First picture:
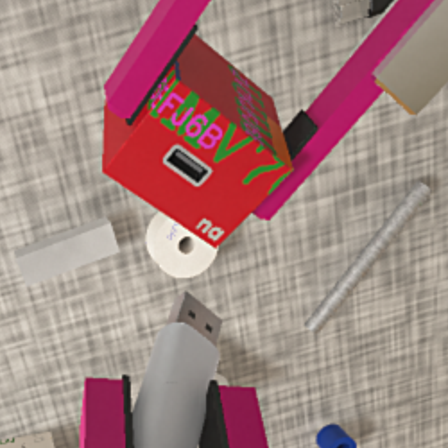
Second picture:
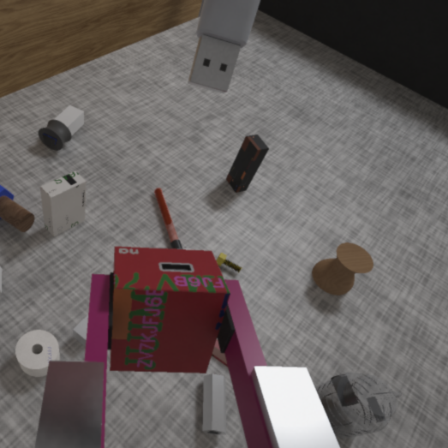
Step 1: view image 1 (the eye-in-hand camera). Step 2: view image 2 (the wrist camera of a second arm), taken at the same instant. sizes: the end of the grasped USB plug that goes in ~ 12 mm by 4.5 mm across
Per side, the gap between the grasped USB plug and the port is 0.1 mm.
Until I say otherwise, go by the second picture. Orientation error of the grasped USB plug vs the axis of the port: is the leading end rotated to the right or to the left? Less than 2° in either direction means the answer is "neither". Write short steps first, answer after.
Leading end at (207,87)
10 mm back along its center line: (218,49)
If it were straight, that would be at (214,47)
The difference has a component of 4.2 px to the right
At about 3.44 px/mm, that's 4.2 / 3.44 = 1.2 mm
Its back end leans asin(1.2 / 10) = 7° that way, so its leading end points to the left
Answer: Left
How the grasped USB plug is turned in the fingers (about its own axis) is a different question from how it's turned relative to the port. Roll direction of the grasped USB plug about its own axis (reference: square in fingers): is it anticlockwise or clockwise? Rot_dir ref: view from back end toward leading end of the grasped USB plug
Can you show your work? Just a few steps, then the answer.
Across its leading end, its midline runs from (188,82) to (225,93)
Square in the fingers, that would run from (193,82) to (220,93)
So it's rolled about 31° clockwise
Answer: Clockwise
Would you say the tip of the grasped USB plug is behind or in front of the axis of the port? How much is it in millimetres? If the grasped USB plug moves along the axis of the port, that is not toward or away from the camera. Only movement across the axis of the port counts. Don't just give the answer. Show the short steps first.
The second picture: leading end at (207,87), port at (176,267)
The first picture: leading end at (198,309), port at (187,165)
Let g be the gap along the axis, d the offset away from the second picture's camera, and s the offset to the right in the second picture
s ≈ -0.3 mm
In the second picture it looks 55.8 mm out along the axis: 0.86 g + 0.51 d = 55.8
In the first picture it looks -1.1 mm across the axis (right is positive): -0.86 d - 0.51 s = -1.1
Solving: g = 64.0 mm, d = 1.5 mm
Answer: Behind, 1.5 mm
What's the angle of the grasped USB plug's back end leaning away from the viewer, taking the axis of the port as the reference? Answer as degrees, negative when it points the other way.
+13
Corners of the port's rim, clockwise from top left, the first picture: (176,147), (208,171), (197,183), (165,160)
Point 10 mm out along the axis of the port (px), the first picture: (189,184)
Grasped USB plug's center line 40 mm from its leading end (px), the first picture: (161,439)
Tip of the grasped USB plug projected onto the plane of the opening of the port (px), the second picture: (175,265)
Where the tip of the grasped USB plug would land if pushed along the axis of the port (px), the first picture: (184,169)
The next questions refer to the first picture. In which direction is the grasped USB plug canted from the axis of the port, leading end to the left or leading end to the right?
Right
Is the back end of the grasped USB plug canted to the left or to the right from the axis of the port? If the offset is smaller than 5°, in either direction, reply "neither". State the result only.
Left
